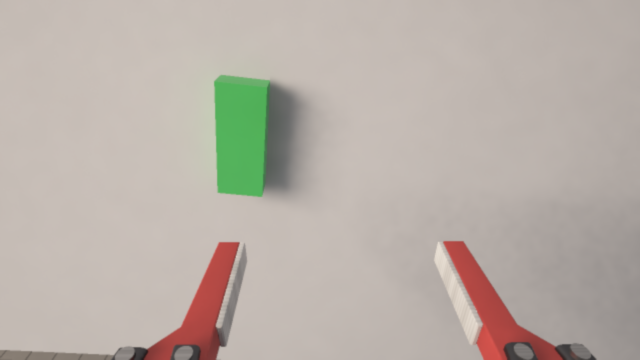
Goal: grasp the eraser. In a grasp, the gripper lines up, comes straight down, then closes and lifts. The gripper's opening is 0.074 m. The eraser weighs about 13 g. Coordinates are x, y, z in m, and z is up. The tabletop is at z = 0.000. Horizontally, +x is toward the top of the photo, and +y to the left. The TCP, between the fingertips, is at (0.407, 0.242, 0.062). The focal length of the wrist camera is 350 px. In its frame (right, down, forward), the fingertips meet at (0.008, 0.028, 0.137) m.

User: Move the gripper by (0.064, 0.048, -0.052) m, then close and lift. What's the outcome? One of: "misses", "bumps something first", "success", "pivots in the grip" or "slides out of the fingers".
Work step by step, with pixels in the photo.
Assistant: Open fingertips: (139, 54) and (312, 54)
Their height above the table: 0.010 m
Way in: clear.
Between the pads: nothing. They close 0.006 m to the side of it.
Answer: misses

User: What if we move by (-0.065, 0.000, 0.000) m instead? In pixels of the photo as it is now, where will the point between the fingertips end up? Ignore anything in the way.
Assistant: (337, 354)

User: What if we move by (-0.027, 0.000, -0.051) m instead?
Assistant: (334, 227)

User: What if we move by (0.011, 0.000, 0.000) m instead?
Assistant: (342, 229)

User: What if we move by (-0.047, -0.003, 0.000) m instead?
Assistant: (344, 330)

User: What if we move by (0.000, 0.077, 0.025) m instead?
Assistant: (109, 305)

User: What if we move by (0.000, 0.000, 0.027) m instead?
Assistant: (346, 307)

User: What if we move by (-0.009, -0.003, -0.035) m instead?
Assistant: (341, 217)

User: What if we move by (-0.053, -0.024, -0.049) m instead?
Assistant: (373, 265)
